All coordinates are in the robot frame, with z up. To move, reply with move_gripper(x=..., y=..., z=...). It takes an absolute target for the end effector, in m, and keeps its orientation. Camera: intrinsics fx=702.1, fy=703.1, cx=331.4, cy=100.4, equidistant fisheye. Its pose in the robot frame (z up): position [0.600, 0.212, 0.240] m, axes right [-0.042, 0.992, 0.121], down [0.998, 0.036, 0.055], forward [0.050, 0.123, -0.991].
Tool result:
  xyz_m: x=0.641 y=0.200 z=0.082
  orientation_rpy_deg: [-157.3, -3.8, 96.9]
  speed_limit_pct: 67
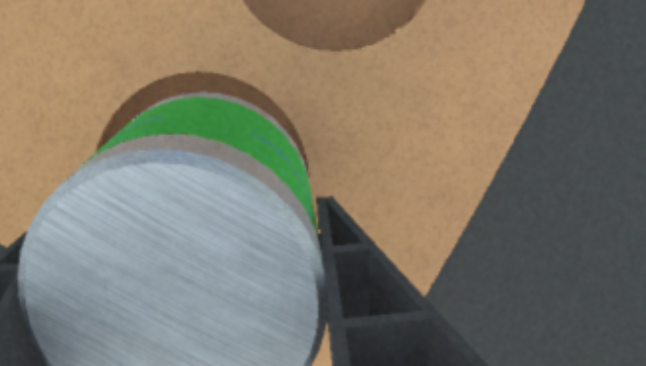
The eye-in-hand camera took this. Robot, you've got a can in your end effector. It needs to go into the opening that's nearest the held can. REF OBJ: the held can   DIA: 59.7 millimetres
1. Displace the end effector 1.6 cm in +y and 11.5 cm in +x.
move_gripper(x=0.756, y=0.216, z=0.082)
